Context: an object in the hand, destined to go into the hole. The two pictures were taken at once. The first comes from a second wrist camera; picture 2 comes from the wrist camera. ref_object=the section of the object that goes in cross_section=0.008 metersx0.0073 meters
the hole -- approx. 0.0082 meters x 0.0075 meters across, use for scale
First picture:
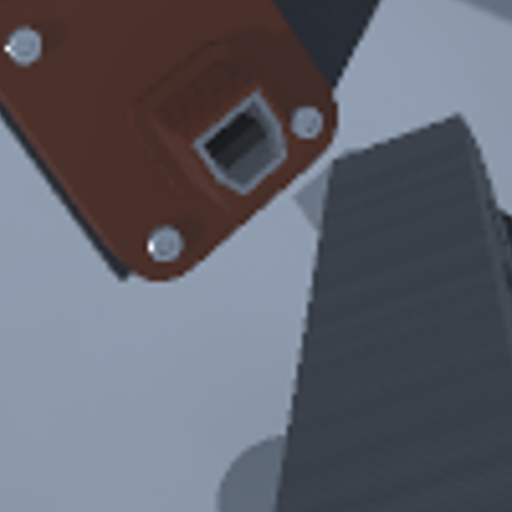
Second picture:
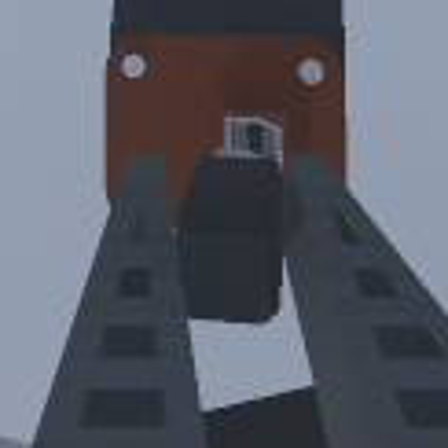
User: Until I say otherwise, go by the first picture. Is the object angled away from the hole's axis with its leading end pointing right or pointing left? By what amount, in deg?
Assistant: Can't tell exactly from this view: probably between 24.0 deg left and 15.0 deg right. A closer look or another angle would help.

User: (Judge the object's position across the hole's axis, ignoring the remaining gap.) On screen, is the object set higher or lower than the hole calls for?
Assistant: higher

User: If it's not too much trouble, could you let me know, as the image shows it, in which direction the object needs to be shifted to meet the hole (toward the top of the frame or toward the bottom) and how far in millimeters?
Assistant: Toward the bottom of the frame, 0.9 mm

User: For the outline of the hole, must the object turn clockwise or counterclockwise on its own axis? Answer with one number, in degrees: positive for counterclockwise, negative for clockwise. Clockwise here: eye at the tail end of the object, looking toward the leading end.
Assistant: -0.2

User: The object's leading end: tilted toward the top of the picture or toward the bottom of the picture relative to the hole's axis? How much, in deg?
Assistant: Can't tell exactly from this view: somewhere between 26.0 deg up and 14.0 deg down. I'd look again from closer, or from another side.

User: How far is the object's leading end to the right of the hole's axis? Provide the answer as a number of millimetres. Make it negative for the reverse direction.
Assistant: 0.2
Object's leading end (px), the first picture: [338, 197]
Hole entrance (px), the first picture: [245, 146]
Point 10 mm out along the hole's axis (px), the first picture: [279, 169]
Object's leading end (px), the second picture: [242, 177]
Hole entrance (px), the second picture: [253, 147]
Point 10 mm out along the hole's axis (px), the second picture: [251, 160]
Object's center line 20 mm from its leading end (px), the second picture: [235, 216]
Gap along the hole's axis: 24.9 mm
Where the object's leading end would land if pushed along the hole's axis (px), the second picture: [249, 143]
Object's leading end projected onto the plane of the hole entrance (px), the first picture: [247, 138]
